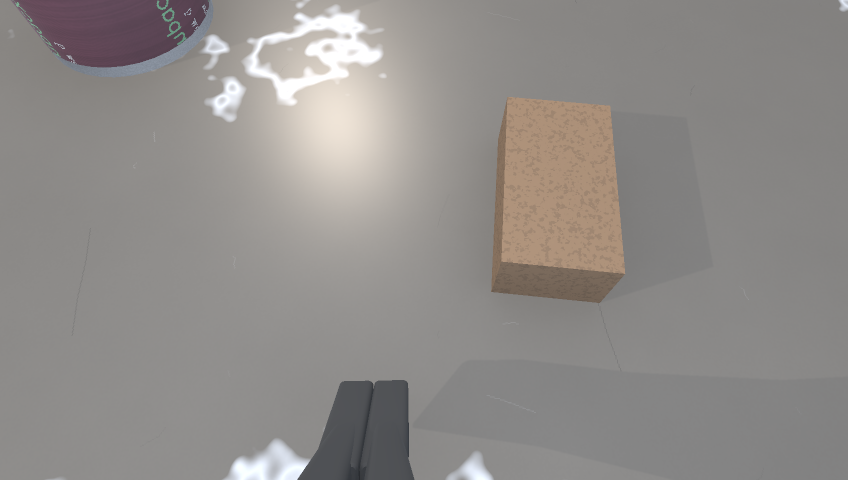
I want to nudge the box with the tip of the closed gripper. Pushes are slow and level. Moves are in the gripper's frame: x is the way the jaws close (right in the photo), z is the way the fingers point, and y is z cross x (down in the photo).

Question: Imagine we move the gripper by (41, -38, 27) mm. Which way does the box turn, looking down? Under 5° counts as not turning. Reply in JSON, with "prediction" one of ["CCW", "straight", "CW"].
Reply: {"prediction": "straight"}

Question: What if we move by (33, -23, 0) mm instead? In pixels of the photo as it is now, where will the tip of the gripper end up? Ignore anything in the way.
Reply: (509, 320)
